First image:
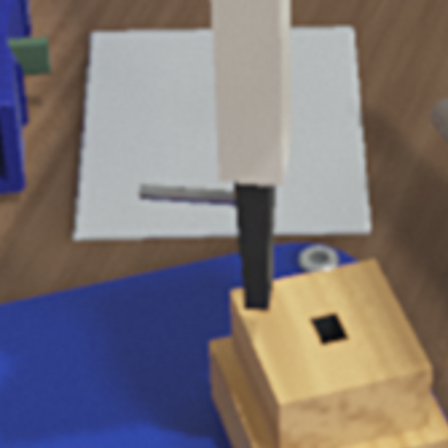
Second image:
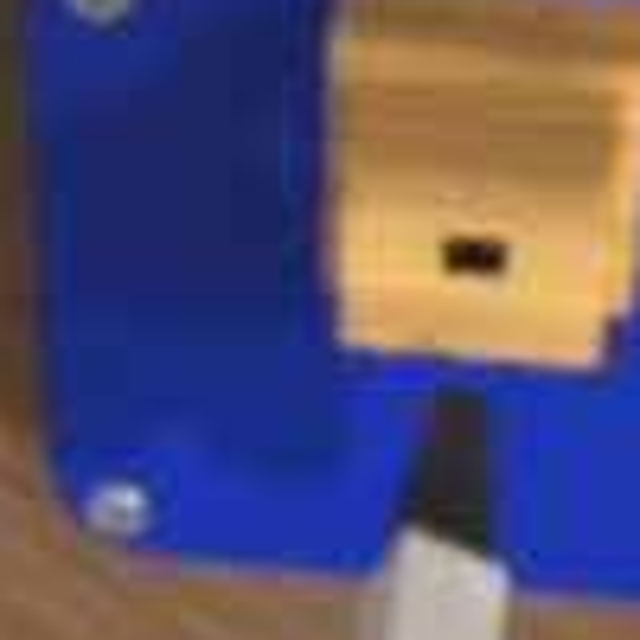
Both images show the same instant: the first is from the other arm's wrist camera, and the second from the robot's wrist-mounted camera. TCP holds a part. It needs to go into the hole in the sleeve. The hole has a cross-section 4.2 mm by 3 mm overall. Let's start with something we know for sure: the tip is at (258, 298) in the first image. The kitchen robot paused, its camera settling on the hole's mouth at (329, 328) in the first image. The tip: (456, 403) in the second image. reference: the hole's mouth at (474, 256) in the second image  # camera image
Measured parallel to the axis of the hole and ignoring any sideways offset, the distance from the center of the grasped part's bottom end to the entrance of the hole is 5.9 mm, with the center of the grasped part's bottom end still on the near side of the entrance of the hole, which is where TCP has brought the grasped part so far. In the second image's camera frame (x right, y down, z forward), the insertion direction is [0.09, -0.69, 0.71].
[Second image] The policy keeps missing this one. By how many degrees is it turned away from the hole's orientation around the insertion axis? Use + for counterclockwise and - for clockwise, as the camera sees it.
-24°
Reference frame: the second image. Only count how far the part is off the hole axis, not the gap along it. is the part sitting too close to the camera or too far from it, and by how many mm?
too far from the camera, 7.2 mm
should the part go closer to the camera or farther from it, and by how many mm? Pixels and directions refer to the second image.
closer to the camera, 7.2 mm
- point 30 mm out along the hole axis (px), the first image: (331, 85)
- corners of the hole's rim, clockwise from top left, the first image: (308, 318), (336, 312), (350, 339), (321, 345)
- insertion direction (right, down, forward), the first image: [0.00, 0.73, 0.68]
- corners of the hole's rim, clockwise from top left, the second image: (443, 234), (509, 240), (506, 278), (441, 273)
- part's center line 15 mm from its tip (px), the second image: (436, 558)
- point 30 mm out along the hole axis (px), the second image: (435, 569)
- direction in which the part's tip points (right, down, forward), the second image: [0.09, -0.69, 0.71]
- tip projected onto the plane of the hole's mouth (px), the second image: (463, 346)
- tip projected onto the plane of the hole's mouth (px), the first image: (259, 342)
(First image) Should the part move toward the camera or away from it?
away
